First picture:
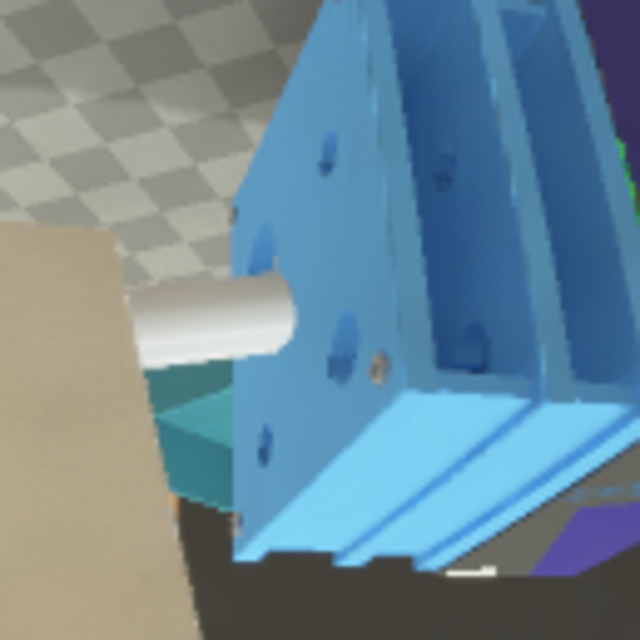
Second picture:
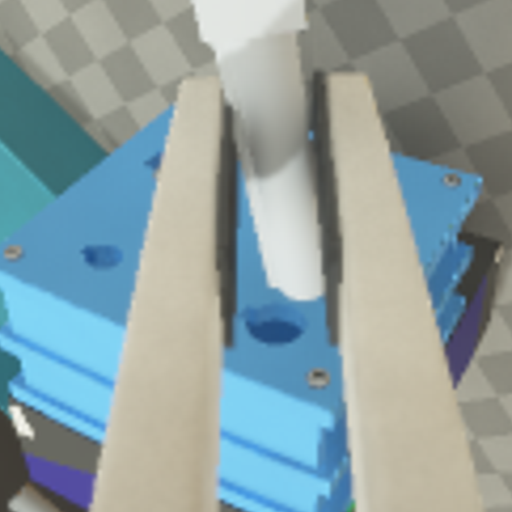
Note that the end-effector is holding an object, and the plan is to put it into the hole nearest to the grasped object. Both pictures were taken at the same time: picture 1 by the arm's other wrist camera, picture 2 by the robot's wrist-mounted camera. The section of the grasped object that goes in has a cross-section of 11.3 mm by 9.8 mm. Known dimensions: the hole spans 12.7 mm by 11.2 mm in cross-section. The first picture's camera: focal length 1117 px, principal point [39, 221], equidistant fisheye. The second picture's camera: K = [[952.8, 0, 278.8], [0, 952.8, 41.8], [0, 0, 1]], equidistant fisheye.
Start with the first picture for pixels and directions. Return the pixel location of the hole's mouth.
[344, 348]
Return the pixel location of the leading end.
[282, 307]
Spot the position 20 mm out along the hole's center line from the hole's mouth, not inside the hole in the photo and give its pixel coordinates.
[207, 334]
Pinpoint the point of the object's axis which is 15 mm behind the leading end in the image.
[177, 319]
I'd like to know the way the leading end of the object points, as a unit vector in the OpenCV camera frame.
[0.99, -0.09, 0.15]
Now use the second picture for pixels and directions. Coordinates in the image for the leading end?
[306, 279]
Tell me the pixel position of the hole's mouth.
[276, 323]
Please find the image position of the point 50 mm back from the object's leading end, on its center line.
[264, 61]
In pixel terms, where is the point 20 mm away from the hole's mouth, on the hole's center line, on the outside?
[275, 239]
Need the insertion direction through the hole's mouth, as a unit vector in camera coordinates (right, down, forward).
[0.01, 0.89, 0.46]
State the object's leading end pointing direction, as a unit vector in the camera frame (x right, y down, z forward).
[0.14, 0.79, 0.60]
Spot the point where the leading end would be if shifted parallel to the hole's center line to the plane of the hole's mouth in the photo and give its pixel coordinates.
[305, 322]
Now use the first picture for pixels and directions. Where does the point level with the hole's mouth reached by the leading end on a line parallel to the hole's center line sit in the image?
[354, 315]
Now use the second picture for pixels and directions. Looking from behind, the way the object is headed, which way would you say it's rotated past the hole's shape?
Counterclockwise.
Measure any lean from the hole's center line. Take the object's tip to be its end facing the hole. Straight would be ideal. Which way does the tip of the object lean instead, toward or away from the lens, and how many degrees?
Away from the lens, 10.5°
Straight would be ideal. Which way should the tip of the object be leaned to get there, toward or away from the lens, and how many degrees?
Toward the lens, 10.5°
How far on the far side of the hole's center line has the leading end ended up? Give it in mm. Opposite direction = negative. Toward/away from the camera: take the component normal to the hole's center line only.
0
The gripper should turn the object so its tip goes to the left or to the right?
So the tip goes to the left.
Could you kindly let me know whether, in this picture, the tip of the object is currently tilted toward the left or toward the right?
The tip is tilted toward the right.
